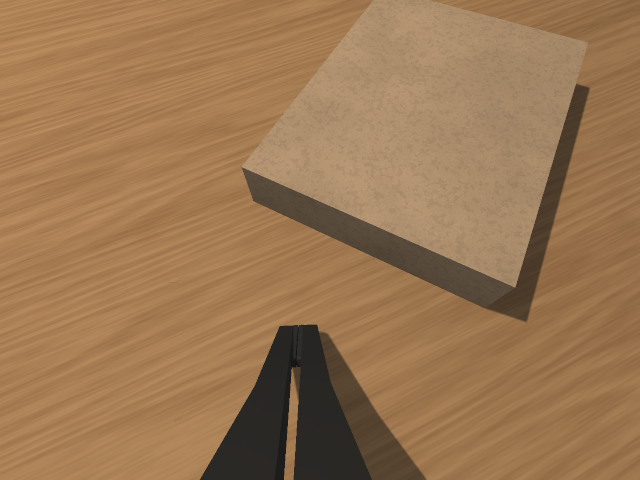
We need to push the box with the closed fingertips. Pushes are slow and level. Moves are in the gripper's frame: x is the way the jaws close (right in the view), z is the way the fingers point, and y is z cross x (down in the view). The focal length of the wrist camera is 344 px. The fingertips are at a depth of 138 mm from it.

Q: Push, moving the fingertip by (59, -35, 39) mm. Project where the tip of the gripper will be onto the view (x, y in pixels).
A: (423, 211)

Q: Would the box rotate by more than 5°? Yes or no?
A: Yes

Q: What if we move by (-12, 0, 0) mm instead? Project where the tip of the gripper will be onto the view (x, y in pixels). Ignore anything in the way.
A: (268, 330)
